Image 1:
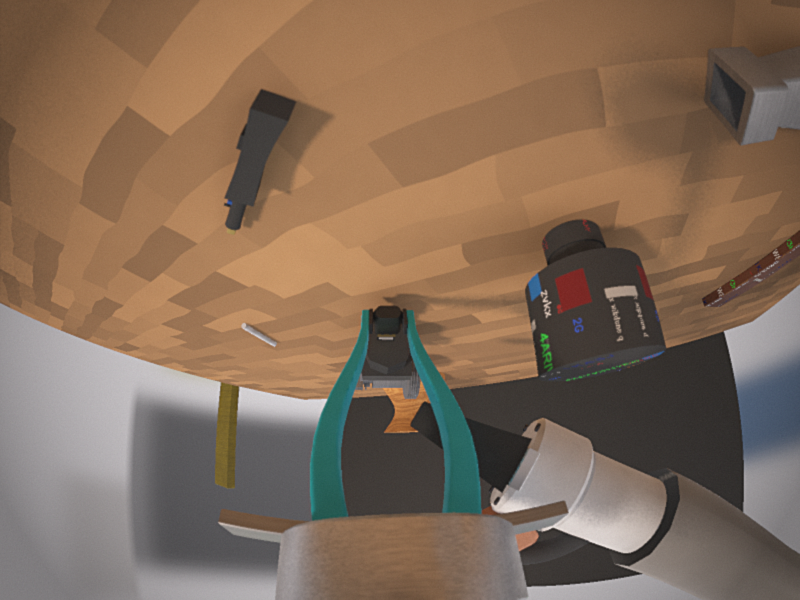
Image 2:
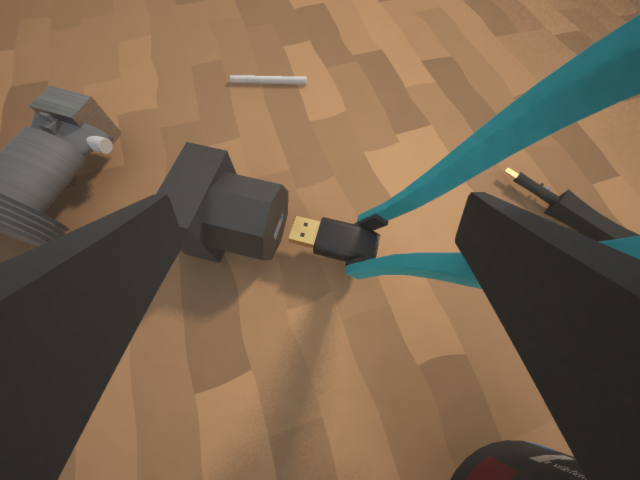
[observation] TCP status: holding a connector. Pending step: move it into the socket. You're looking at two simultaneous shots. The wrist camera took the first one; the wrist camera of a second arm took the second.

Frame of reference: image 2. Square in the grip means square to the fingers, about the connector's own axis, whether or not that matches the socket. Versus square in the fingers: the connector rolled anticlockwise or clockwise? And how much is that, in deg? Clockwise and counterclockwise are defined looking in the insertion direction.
0 degrees

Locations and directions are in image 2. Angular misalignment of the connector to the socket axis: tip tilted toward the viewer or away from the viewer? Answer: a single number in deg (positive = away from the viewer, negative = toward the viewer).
0

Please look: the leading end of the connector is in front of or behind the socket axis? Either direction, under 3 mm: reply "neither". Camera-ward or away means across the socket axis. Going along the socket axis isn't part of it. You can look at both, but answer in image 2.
neither
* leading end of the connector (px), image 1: (386, 333)
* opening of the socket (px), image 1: (385, 336)
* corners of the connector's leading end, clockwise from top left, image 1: (377, 330), (395, 330), (395, 337), (377, 337)
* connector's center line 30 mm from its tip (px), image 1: (387, 317)
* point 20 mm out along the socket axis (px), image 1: (386, 327)
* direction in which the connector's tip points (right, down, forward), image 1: [-0.07, 0.41, 0.91]
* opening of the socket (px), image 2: (278, 225)
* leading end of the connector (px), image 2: (292, 228)
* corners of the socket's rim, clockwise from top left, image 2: (282, 211), (283, 216), (275, 240), (273, 235)
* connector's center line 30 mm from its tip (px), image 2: (356, 244)
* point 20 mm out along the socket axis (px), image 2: (321, 235)
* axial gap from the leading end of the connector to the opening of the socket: 6 mm
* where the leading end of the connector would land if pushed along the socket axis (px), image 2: (278, 225)
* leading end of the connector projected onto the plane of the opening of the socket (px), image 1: (385, 336)
